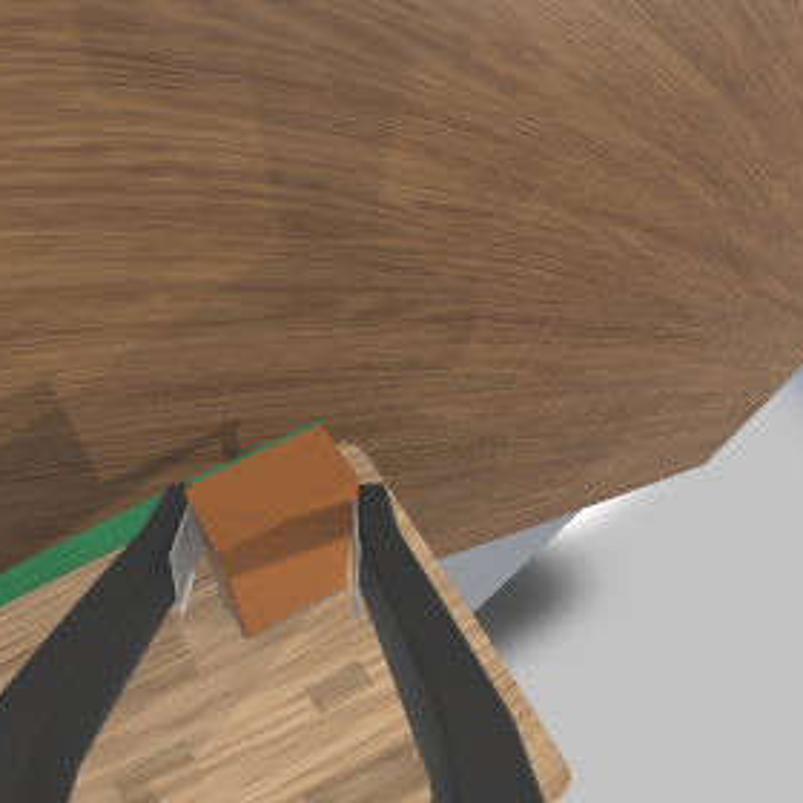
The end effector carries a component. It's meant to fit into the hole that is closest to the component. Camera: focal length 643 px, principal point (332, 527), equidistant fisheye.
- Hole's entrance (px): (283, 587)
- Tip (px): (282, 586)
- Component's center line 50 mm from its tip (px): (275, 519)
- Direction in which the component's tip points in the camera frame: [-0.03, 0.45, 0.89]
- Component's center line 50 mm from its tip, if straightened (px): (270, 521)
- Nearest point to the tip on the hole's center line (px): (282, 586)
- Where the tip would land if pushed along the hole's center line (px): (282, 587)

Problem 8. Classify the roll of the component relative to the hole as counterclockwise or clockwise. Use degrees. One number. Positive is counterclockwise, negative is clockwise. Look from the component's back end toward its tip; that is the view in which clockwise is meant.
2

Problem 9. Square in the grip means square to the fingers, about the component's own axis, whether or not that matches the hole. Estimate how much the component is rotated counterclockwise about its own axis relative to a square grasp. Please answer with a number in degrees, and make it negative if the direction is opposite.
31

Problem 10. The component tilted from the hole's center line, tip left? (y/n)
Yes

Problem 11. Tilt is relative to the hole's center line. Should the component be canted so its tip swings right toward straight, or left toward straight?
Right
